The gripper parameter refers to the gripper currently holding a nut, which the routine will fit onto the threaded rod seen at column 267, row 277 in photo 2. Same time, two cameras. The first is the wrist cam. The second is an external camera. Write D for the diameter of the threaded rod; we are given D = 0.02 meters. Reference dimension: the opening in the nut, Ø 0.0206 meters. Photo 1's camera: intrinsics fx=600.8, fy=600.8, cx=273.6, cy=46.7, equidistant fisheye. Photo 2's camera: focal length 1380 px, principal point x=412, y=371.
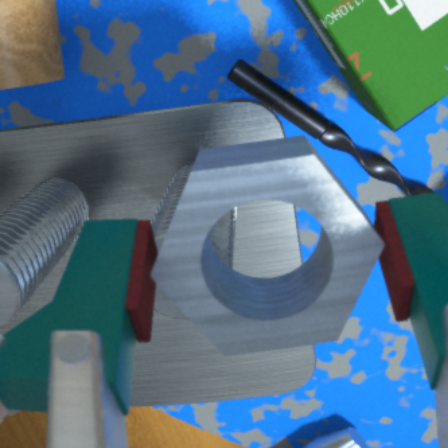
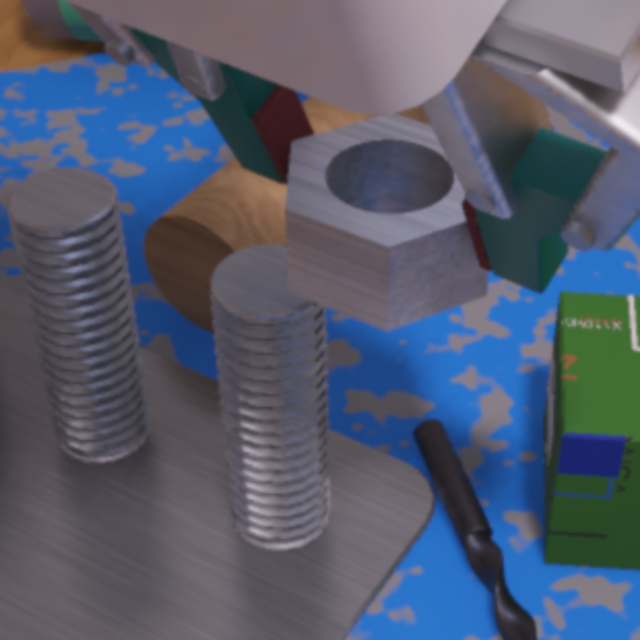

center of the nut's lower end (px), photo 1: x=264, y=226
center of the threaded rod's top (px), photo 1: x=181, y=278
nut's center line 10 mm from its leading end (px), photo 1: x=266, y=246
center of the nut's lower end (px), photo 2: x=388, y=260
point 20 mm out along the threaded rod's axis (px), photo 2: x=261, y=179
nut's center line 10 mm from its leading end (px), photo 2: x=389, y=211
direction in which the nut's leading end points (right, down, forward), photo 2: [-0.03, 0.73, 0.68]
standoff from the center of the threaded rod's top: 4 mm
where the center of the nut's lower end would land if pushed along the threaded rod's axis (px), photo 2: x=387, y=280
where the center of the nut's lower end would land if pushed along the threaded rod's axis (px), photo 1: x=264, y=219
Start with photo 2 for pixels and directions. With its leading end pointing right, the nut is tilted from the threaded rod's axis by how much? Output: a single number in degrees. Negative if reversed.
0
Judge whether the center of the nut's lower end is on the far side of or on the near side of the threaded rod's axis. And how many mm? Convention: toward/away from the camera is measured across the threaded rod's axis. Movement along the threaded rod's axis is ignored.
1 mm to the near side
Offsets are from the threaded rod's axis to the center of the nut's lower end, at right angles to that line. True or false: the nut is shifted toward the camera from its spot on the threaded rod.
True
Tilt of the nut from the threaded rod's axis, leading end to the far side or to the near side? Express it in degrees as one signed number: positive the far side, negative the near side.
0
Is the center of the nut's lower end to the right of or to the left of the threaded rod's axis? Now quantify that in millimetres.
20 mm right
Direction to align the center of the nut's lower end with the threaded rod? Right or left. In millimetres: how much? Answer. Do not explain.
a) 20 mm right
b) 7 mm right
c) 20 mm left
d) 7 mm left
c
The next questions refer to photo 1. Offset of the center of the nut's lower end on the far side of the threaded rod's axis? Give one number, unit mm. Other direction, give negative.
-14
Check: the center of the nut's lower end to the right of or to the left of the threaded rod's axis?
right
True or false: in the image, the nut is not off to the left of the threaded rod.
True
